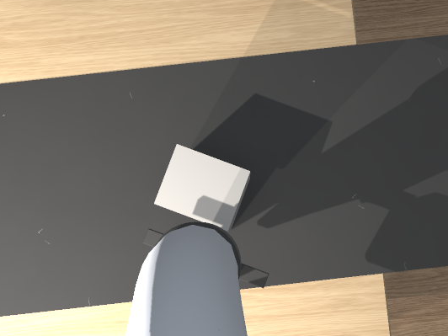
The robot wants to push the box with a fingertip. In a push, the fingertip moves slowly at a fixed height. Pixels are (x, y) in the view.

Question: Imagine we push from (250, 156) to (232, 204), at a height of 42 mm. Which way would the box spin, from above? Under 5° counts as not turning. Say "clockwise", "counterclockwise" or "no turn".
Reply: clockwise
